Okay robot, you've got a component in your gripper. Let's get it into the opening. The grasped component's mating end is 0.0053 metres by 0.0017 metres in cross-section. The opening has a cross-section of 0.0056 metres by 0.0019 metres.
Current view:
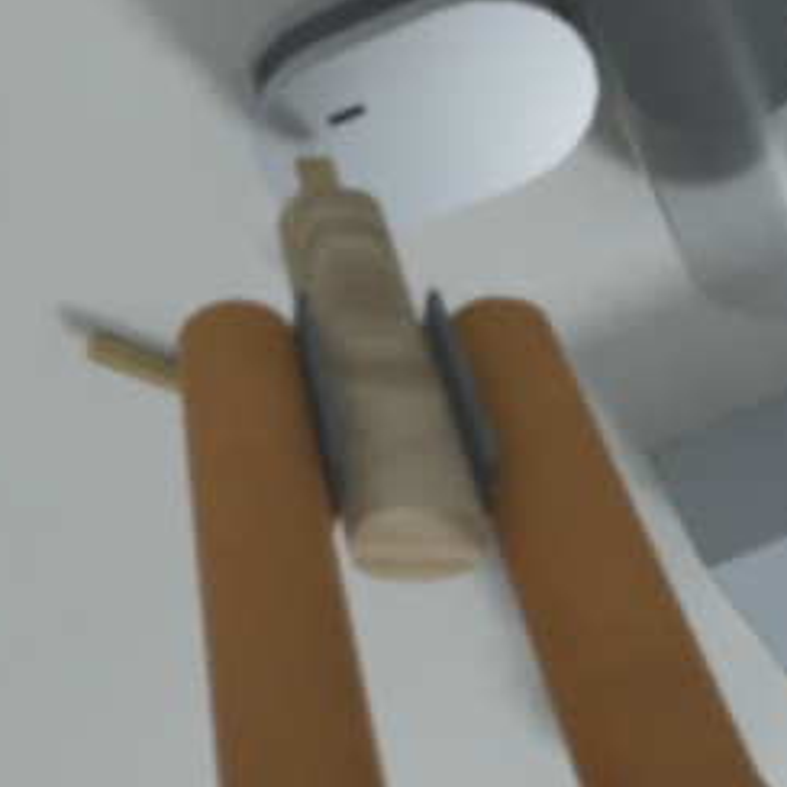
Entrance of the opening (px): x=346, y=115
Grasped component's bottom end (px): x=313, y=160
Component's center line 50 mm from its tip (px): x=400, y=479
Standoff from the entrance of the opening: 2 mm
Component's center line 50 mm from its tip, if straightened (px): x=394, y=467
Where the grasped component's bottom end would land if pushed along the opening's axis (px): x=310, y=151
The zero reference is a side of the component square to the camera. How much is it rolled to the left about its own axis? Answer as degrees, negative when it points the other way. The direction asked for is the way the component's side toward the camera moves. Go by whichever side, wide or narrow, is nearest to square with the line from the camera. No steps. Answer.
-21
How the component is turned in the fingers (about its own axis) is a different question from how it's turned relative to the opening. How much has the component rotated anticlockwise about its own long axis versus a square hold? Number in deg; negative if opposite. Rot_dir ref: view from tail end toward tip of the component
-4
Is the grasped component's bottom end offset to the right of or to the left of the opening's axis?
Left
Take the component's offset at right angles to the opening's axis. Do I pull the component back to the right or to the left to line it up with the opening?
right
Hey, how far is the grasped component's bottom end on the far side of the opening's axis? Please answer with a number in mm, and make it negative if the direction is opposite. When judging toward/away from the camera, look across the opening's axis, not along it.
+5
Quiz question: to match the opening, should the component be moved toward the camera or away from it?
Toward it
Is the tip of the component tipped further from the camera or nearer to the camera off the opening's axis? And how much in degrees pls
Nearer, 2°
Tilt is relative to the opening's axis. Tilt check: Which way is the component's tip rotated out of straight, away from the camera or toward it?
The tip is rotated 2° toward the camera.
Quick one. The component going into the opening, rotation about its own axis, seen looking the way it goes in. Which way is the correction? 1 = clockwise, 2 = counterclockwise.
2
